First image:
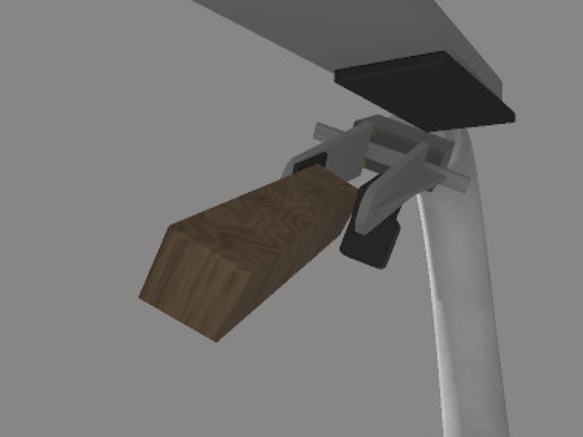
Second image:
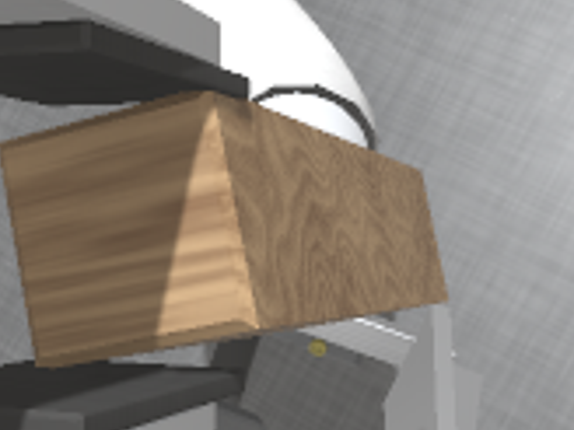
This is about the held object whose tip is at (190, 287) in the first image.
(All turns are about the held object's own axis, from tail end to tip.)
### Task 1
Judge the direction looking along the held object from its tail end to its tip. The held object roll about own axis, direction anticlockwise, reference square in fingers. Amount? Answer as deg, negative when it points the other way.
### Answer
13
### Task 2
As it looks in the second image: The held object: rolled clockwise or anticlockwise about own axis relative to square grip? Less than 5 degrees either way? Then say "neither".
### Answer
Anticlockwise
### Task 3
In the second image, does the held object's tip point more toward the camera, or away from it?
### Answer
Away
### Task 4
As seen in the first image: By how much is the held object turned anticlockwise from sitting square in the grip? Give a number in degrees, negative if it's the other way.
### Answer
-13
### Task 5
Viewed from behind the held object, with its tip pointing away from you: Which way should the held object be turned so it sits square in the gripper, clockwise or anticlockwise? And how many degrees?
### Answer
13 degrees clockwise
